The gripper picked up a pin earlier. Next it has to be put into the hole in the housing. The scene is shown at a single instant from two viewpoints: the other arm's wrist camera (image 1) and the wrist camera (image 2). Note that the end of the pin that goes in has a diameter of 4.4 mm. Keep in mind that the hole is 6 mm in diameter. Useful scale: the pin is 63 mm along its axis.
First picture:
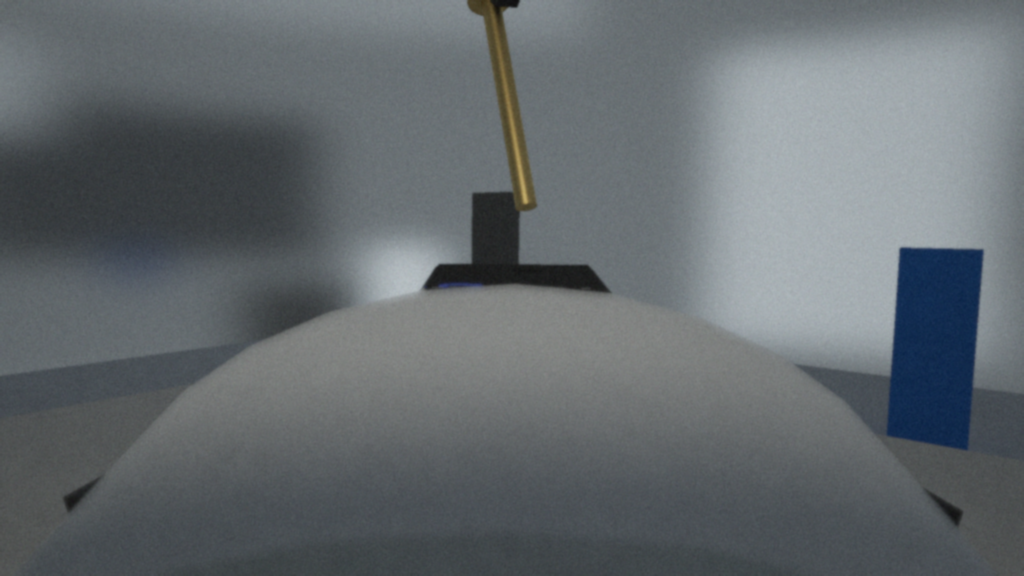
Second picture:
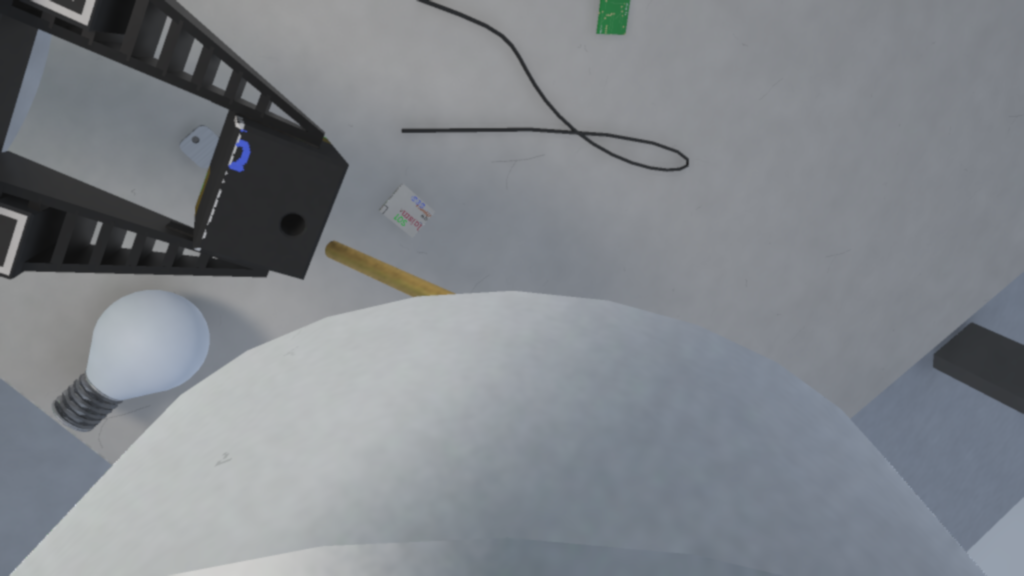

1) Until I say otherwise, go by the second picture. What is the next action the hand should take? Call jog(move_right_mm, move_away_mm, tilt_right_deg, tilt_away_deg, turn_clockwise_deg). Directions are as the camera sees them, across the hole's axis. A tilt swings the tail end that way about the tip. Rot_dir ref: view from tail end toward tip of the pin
jog(-6.4, -5.3, -26, -11, 0)
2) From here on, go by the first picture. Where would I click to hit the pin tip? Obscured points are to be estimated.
x=526, y=207
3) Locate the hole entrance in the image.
x=528, y=269
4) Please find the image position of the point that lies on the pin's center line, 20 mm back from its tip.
x=511, y=120
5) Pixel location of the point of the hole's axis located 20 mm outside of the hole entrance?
x=530, y=165
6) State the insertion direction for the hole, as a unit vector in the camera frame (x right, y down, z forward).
[-0.01, 0.98, 0.20]
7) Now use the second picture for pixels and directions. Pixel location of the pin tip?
x=332, y=249
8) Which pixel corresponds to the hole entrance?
x=293, y=225
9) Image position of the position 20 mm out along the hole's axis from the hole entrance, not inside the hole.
x=303, y=251
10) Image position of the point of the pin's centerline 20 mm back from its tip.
x=387, y=274
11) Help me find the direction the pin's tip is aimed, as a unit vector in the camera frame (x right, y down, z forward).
[-0.77, -0.31, 0.55]
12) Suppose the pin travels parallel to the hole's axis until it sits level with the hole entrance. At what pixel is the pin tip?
x=325, y=234
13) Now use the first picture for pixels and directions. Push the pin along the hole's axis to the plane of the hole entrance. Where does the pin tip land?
x=525, y=262
